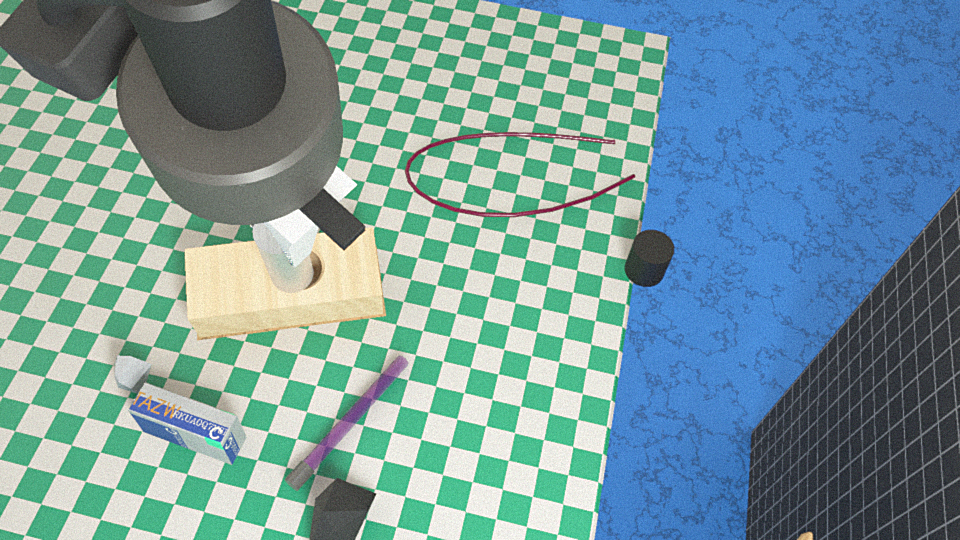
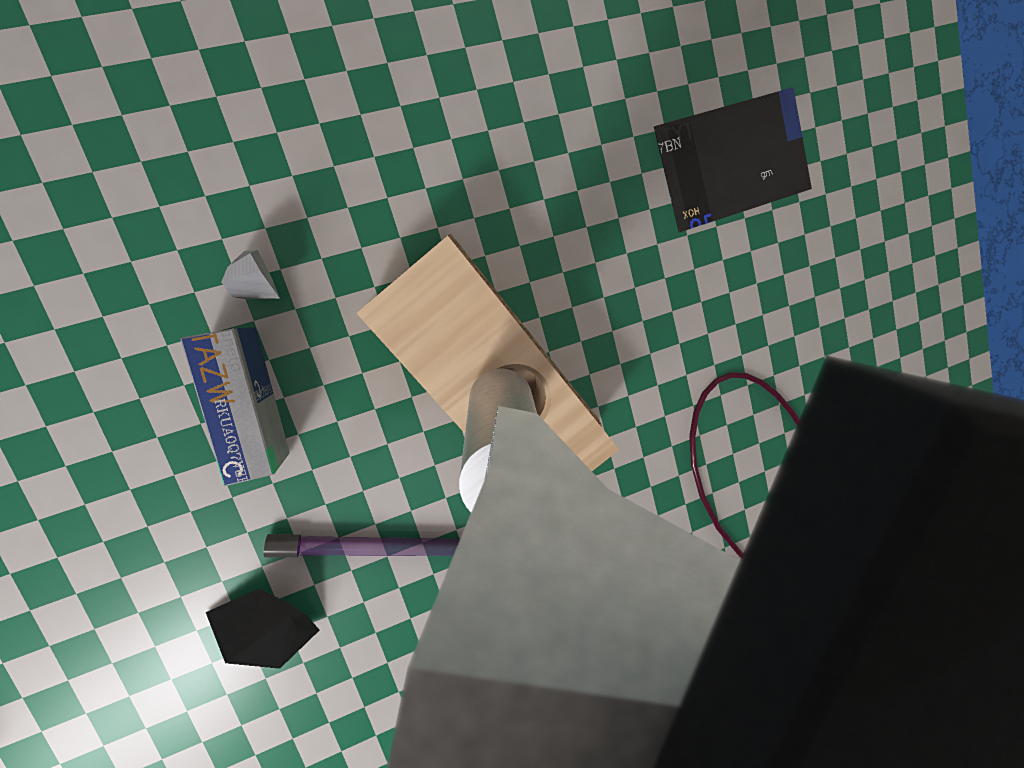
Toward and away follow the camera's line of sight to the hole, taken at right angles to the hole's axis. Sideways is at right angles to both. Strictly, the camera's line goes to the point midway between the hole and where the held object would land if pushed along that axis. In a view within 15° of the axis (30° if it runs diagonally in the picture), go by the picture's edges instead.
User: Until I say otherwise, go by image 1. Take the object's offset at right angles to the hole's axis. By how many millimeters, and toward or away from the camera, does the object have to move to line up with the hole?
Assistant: 3 mm away from the camera.
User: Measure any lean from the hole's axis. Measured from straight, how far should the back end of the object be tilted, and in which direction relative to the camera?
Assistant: 5°, away from the camera
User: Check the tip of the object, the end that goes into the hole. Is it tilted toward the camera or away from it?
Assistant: Away from it
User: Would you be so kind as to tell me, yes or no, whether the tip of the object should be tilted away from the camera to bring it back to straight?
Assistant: No
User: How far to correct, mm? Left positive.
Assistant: -5 mm
